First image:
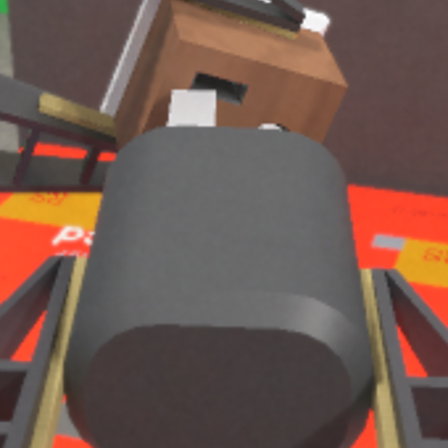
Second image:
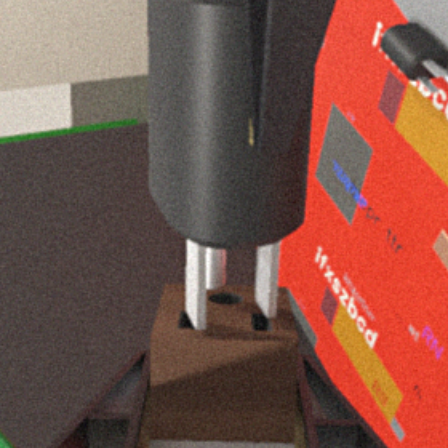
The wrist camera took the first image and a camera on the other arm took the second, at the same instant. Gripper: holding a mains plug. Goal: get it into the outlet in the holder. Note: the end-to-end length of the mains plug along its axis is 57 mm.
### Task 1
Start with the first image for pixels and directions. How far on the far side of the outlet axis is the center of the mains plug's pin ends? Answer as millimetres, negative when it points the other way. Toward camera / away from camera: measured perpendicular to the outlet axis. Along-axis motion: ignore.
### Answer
-1.6

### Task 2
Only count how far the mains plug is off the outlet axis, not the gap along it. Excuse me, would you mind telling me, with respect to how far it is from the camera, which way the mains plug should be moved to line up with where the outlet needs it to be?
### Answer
Farther from the camera

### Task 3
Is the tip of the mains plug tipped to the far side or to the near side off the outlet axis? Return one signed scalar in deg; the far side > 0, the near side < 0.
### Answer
6

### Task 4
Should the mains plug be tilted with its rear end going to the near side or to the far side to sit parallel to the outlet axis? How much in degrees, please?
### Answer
6° to the far side

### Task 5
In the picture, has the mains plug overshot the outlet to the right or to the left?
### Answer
It has overshot to the left.

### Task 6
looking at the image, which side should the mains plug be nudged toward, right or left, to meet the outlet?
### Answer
right

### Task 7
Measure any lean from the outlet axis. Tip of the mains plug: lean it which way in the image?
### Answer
Left

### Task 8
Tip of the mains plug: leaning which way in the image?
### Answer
Right

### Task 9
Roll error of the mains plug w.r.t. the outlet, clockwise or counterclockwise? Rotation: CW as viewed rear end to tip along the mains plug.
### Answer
counterclockwise
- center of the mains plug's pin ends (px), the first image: (228, 135)
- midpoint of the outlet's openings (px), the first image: (235, 133)
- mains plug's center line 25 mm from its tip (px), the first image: (224, 228)
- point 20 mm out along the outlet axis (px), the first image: (259, 211)
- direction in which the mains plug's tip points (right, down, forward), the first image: [0.01, -0.30, 0.95]
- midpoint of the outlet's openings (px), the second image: (225, 309)
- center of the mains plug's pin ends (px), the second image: (221, 300)
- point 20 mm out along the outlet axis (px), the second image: (227, 202)
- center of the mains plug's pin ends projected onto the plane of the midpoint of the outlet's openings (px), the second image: (221, 313)
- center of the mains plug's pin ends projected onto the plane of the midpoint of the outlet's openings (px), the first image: (226, 126)
